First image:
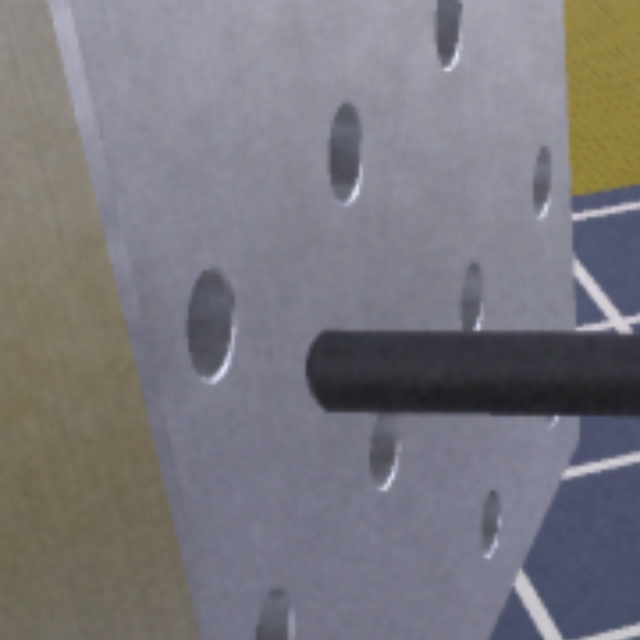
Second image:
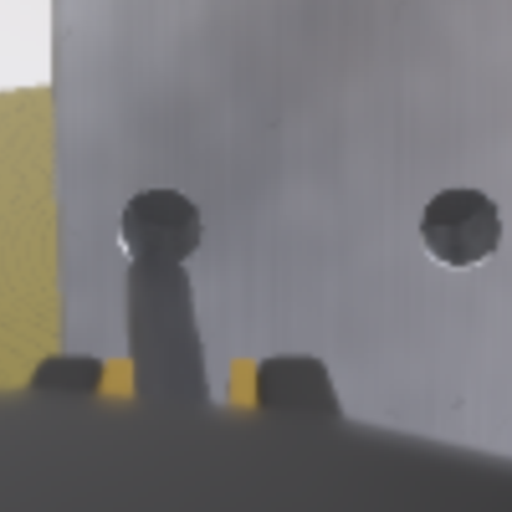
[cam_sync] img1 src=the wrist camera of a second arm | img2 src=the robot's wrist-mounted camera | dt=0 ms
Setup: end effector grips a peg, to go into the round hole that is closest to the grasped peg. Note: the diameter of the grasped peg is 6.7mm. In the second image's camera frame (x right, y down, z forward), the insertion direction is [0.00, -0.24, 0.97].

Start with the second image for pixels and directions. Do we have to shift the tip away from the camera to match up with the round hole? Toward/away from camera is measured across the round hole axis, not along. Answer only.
no
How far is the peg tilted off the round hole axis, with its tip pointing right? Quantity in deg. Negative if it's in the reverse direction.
-3
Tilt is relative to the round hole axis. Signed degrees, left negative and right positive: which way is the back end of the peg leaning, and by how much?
+3°
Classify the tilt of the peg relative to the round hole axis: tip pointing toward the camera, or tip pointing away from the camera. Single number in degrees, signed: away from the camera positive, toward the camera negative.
5
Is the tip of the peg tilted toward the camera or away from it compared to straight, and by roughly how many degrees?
Away from the camera, 5°
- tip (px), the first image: (316, 371)
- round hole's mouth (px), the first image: (212, 325)
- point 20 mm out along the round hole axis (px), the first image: (443, 352)
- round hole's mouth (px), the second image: (160, 228)
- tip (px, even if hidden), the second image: (156, 279)
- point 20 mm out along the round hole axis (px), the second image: (151, 282)
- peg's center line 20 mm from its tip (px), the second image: (161, 325)
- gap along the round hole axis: 8.7 mm
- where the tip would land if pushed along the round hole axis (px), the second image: (160, 256)
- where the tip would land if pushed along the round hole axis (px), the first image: (219, 359)
